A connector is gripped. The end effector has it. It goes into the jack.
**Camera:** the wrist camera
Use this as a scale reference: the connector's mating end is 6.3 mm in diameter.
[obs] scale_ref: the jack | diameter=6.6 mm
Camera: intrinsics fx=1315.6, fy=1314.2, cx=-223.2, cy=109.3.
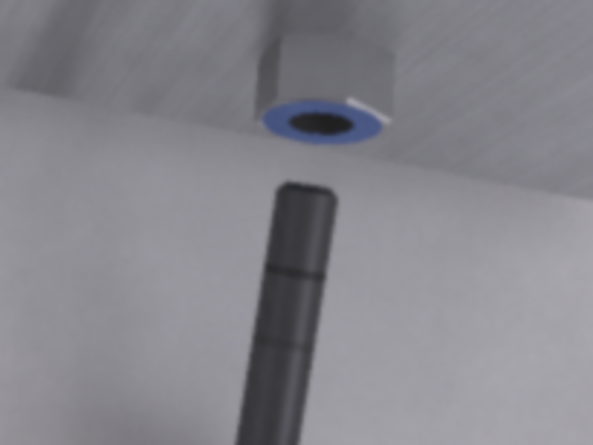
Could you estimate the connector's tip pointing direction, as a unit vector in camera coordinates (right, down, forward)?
[0.17, -0.99, 0.02]

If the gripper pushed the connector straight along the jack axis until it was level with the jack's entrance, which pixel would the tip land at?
(312, 129)

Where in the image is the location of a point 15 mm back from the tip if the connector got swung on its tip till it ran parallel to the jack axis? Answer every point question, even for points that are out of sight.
(299, 320)

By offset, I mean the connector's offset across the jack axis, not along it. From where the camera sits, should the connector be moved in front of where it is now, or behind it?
in front

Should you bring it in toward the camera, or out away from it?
In toward the camera

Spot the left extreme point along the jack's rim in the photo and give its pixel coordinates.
(287, 121)

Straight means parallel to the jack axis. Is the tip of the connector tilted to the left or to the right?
The tip is tilted to the right.

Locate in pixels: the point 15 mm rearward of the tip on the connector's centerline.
(286, 322)

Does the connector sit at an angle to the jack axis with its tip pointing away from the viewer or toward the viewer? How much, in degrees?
18° toward

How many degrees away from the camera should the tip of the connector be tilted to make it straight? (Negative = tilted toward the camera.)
18°

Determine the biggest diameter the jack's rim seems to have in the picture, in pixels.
67

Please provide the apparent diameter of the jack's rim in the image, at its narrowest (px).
23

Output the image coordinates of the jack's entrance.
(320, 123)

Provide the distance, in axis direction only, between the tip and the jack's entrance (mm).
6.4
